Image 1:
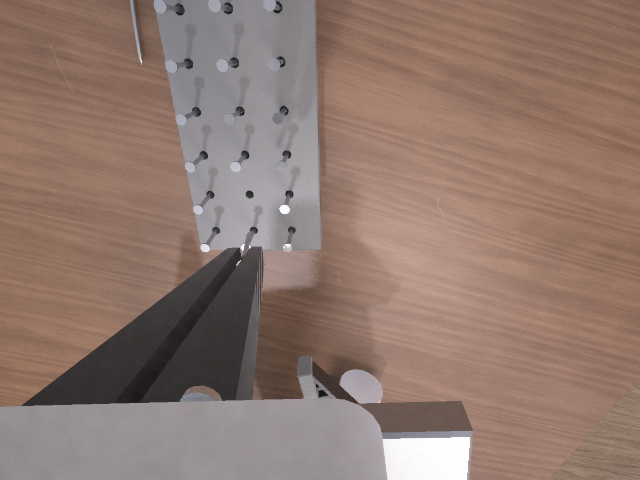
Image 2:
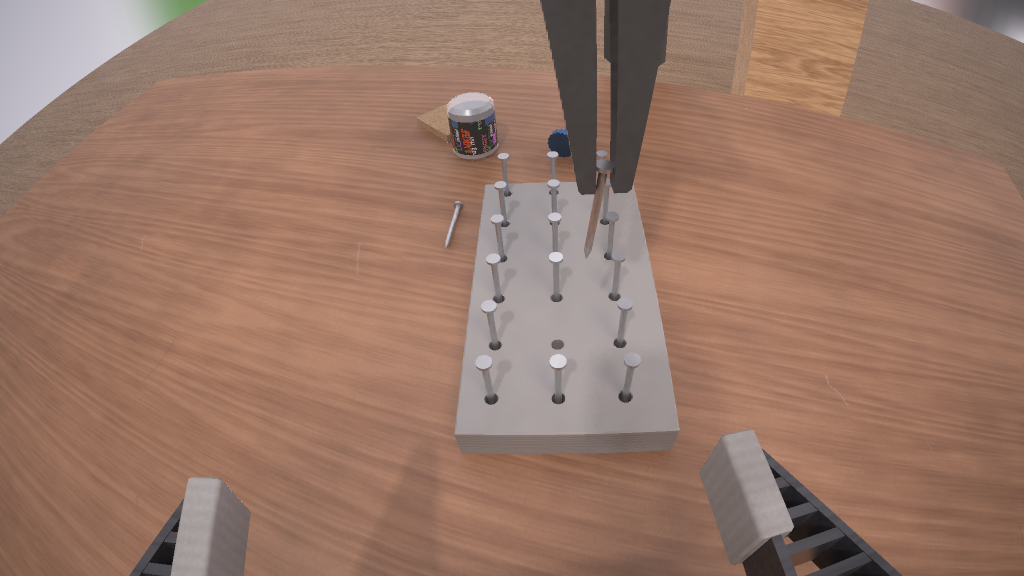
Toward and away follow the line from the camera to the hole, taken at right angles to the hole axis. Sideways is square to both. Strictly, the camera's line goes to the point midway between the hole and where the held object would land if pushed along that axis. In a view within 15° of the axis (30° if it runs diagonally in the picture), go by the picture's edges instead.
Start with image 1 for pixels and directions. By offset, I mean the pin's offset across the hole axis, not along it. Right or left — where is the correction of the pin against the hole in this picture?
Left

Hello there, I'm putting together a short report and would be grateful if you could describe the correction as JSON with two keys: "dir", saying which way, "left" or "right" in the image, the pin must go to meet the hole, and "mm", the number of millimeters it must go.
{"dir": "left", "mm": 7.3}

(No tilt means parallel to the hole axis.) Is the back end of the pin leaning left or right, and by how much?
Right, 5°

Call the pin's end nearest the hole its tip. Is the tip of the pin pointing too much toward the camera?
No
